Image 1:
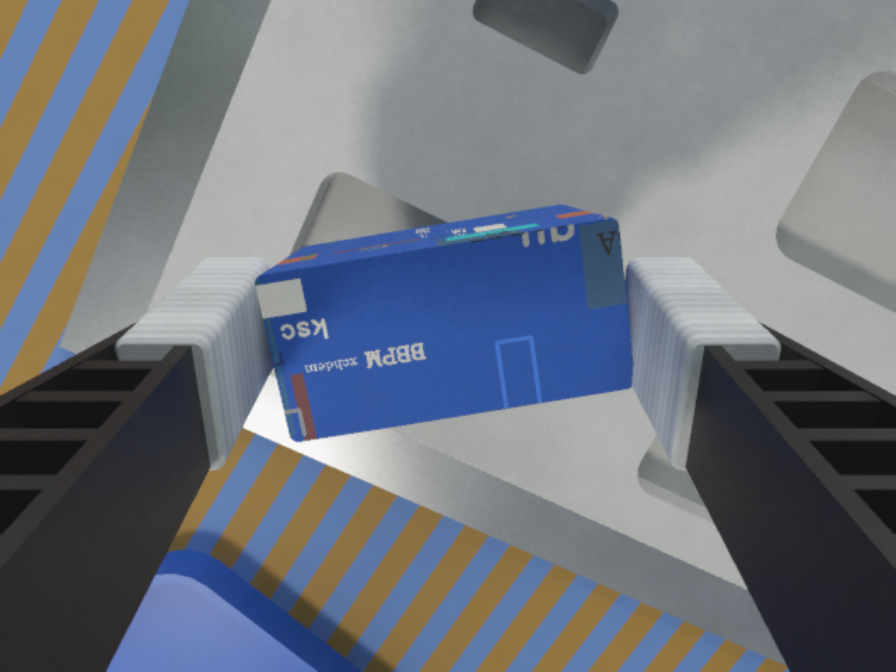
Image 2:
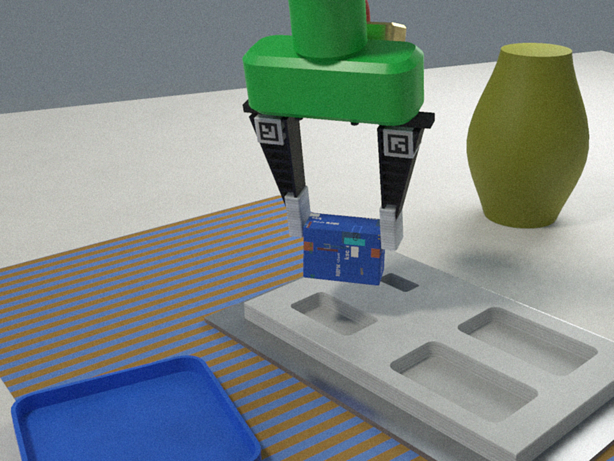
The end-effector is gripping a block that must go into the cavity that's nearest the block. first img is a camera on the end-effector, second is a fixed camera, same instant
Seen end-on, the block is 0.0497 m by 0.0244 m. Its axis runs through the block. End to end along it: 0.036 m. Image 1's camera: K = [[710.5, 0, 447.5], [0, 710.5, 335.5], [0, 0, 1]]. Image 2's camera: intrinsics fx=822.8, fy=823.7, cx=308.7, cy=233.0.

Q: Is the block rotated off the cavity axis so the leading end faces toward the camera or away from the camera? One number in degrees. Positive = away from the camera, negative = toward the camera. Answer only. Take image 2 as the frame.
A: 1
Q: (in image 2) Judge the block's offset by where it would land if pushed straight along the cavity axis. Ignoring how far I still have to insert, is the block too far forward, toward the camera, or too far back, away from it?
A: It's too far back.
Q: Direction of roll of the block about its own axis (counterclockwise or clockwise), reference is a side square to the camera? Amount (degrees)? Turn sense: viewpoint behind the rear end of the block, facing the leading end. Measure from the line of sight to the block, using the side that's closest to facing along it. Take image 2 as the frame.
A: 10° clockwise
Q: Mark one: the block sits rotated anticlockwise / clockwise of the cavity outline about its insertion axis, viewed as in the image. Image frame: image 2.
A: anticlockwise
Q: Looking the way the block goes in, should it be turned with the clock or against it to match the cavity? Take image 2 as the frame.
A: With it
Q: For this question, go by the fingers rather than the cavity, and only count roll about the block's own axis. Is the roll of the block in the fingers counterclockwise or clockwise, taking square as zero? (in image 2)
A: counterclockwise
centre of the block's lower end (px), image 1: (443, 290)
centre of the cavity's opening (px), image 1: (415, 284)
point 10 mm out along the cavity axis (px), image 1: (413, 291)
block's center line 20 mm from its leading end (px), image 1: (446, 311)
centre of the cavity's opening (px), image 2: (333, 312)
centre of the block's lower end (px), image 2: (344, 273)
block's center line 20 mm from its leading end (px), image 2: (344, 245)
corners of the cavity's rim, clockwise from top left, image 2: (287, 305), (321, 290), (380, 320), (346, 337)
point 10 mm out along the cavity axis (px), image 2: (333, 299)
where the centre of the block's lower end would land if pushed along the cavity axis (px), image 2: (343, 312)
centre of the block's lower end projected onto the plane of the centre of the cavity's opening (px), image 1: (442, 270)
